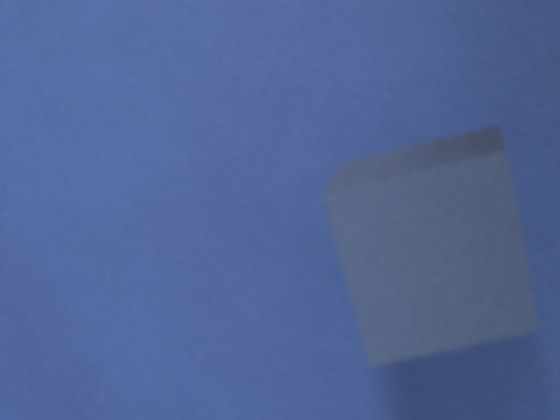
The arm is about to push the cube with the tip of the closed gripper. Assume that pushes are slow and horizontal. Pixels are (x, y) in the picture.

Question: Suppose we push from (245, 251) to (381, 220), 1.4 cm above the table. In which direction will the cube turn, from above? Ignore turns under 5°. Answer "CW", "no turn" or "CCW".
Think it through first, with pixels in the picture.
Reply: In the picture, it goes mostly right.
The center of mass is at (435, 242).
The push's line passes above the center of mass.
Pushing right, above the center of mass, turns it clockwise.
Answer: CW
